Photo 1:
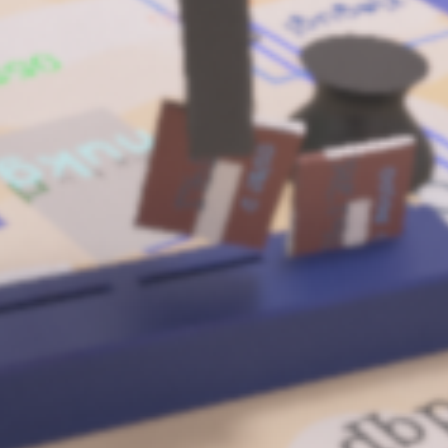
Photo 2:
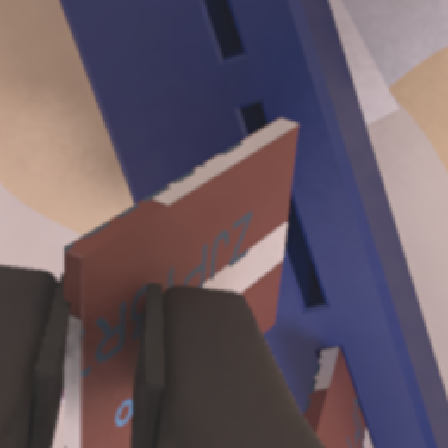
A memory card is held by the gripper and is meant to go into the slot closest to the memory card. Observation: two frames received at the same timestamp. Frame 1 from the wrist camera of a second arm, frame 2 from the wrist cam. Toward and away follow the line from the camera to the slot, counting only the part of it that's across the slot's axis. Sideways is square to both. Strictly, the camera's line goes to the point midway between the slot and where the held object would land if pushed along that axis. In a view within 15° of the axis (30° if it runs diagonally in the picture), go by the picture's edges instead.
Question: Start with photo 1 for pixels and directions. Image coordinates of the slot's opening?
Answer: x=201, y=268
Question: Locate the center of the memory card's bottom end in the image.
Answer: x=198, y=235
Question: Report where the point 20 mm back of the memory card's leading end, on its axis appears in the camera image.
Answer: x=219, y=162
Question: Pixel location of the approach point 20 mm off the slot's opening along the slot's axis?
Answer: x=207, y=171
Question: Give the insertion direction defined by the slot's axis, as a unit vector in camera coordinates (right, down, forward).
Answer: [-0.06, 0.81, 0.59]
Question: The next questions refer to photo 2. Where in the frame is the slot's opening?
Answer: x=283, y=209
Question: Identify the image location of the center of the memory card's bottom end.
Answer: x=278, y=225
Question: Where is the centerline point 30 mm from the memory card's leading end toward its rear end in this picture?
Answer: x=88, y=366
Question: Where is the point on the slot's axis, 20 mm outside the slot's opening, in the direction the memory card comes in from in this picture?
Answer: x=245, y=282
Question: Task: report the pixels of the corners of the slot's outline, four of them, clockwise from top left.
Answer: x=238, y=109, x=259, y=103, x=325, y=305, x=305, y=310
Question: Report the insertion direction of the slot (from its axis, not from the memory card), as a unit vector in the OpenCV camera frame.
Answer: [0.23, -0.33, 0.92]
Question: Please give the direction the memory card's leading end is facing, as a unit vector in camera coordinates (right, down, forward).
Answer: [0.57, -0.37, 0.74]
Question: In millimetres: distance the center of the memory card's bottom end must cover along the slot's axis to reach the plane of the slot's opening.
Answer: 6.7 mm
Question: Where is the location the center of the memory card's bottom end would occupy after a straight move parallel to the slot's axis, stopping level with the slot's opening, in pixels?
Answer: x=289, y=204
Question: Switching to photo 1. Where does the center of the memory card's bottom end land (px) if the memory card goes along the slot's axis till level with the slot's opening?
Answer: x=197, y=266
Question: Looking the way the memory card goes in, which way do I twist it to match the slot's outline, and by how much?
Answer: Counterclockwise, 27°
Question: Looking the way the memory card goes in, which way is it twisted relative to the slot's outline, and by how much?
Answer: Clockwise, 27°
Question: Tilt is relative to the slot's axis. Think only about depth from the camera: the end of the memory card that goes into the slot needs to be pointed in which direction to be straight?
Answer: Toward the camera
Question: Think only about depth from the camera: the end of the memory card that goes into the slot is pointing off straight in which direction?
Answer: Away from the camera
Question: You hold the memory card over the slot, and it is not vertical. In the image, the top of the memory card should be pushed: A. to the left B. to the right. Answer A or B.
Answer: A
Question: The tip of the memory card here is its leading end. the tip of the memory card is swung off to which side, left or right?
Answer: left
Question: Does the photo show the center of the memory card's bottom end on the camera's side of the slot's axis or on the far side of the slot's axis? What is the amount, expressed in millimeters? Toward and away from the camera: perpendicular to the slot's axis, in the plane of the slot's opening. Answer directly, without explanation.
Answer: far side, 0.6 mm
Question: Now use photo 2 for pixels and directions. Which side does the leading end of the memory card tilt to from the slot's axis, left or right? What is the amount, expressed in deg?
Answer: right, 17°
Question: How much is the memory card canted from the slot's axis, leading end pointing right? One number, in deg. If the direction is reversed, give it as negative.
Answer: 17
